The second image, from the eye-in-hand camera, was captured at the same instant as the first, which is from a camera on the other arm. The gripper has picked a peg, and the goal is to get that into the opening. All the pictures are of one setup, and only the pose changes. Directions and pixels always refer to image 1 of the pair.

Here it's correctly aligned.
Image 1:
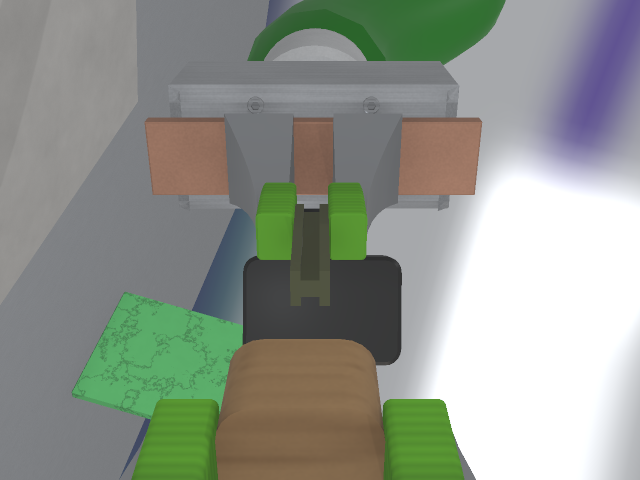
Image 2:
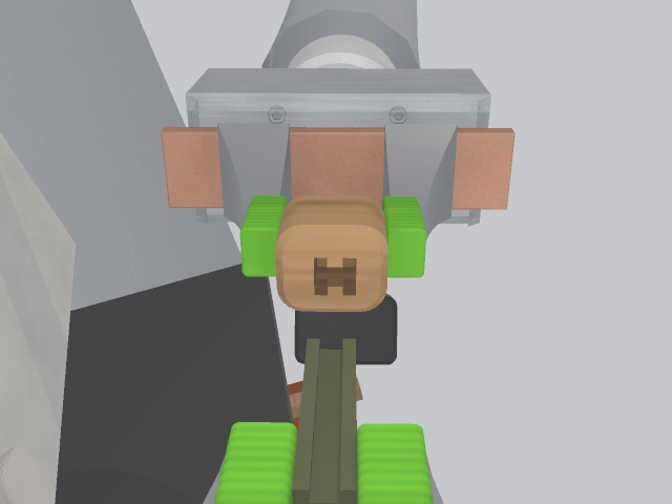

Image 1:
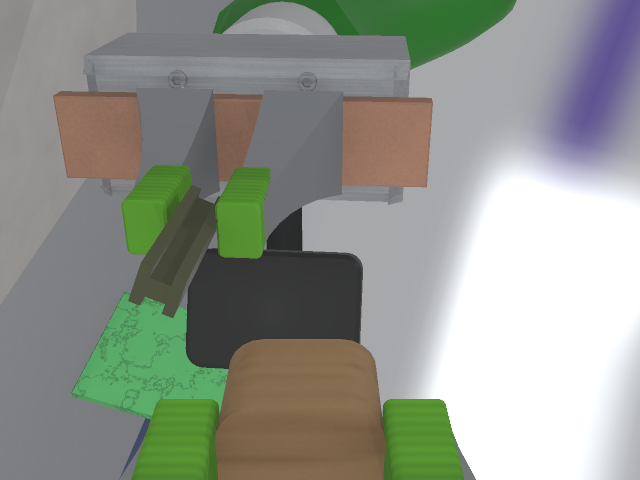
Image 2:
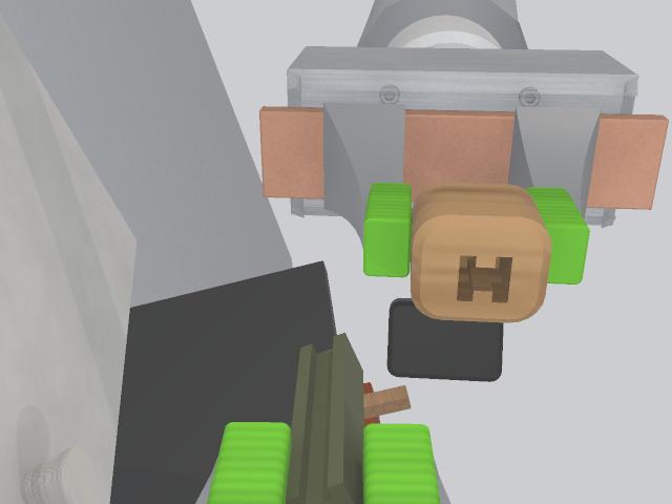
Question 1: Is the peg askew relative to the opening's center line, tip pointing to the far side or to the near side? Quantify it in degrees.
far side, 1°
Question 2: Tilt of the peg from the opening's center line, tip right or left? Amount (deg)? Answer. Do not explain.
left, 4°
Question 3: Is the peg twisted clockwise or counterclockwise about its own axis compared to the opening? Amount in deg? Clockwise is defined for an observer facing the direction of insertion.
counterclockwise, 22°
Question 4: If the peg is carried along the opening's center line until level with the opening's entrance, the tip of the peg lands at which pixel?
(144, 320)
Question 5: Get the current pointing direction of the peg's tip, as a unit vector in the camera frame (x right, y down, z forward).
[-0.07, 0.44, -0.90]
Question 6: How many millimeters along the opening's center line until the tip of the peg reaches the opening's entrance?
8.7 mm

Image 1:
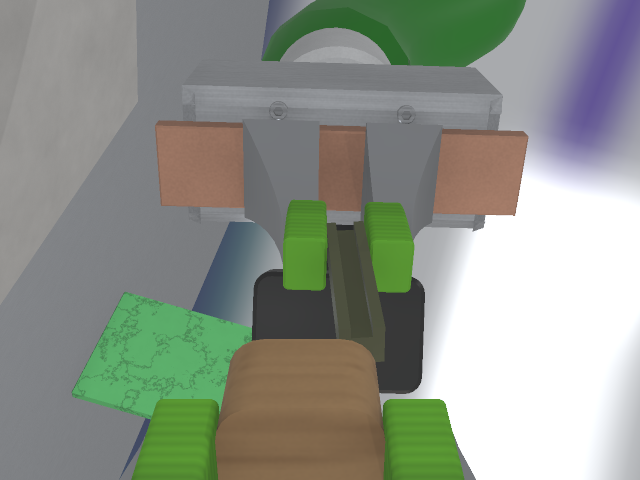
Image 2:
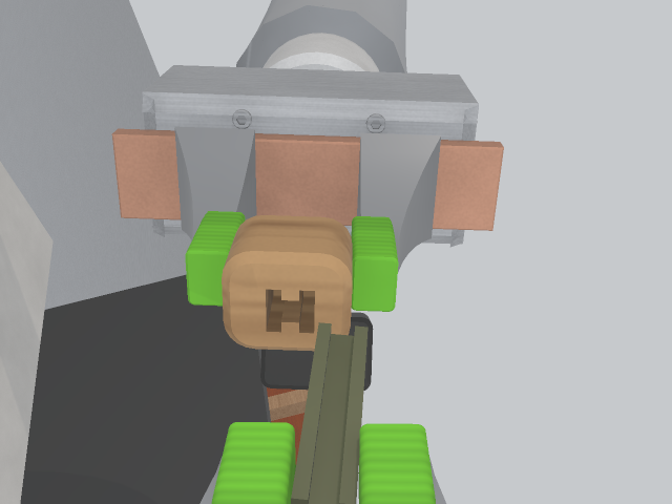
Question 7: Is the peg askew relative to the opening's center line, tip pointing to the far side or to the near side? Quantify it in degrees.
far side, 8°
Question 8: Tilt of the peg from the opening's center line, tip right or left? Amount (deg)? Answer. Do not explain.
right, 3°
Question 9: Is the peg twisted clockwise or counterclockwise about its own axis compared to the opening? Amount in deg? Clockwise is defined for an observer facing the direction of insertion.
clockwise, 2°
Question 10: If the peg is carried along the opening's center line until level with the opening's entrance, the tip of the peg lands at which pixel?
(365, 380)
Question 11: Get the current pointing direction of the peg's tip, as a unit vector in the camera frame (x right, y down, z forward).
[0.06, 0.55, -0.83]
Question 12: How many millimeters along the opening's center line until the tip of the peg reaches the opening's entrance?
9.5 mm

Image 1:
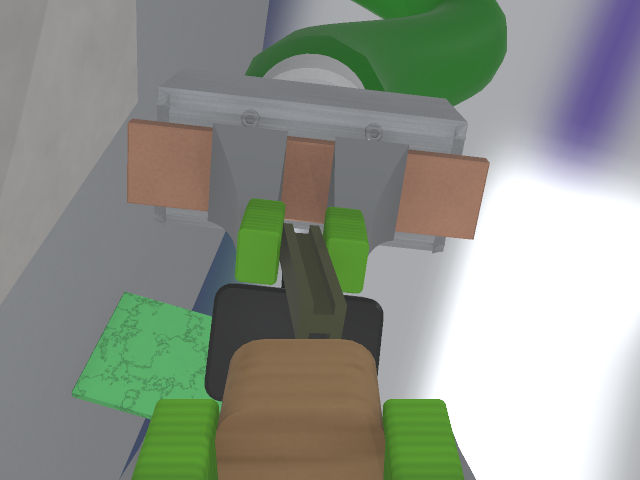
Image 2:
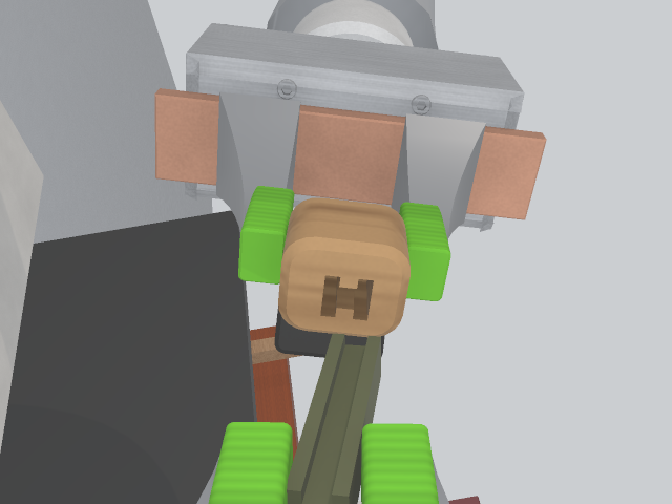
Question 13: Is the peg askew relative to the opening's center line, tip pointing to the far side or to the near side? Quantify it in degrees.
0°
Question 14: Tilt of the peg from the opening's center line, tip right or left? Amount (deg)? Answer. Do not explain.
right, 8°
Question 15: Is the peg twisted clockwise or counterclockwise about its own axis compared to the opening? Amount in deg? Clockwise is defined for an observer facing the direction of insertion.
counterclockwise, 8°
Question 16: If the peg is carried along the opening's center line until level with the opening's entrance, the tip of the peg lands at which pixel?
(321, 366)
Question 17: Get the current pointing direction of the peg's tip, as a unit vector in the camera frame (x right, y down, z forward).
[0.14, 0.42, -0.89]
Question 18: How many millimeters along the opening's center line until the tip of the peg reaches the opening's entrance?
12.3 mm
